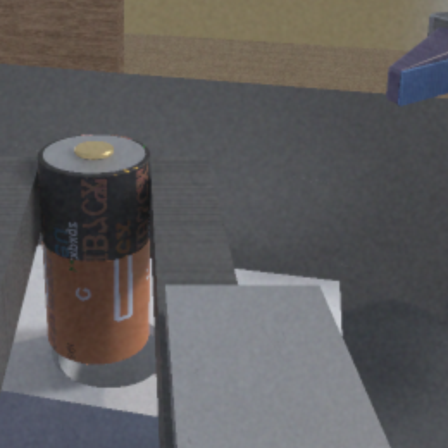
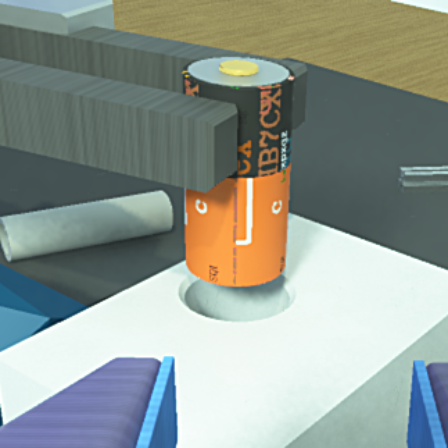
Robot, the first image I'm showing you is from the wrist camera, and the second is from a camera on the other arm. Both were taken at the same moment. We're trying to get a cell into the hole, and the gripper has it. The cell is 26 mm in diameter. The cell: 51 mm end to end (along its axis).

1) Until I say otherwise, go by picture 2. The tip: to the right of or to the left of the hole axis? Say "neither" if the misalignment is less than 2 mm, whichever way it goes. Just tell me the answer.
neither
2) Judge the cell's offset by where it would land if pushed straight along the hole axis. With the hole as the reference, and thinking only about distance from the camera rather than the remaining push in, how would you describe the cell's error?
Further from the camera than the target
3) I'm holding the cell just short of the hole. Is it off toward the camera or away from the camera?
It's off away from the camera.
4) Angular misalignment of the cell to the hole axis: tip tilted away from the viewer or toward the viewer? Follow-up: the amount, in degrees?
0 degrees
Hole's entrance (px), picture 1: (110, 348)
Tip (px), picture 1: (98, 333)
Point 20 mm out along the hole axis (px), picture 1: (109, 283)
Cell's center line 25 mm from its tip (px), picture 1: (96, 248)
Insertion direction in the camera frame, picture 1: [0.00, 0.92, 0.40]
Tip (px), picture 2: (236, 263)
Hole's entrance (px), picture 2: (237, 291)
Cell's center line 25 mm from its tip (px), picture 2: (237, 173)
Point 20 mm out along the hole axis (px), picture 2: (238, 221)
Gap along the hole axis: 6.4 mm
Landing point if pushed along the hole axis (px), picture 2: (235, 284)
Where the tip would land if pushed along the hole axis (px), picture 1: (99, 353)
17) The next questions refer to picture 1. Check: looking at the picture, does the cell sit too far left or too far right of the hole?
Too far left
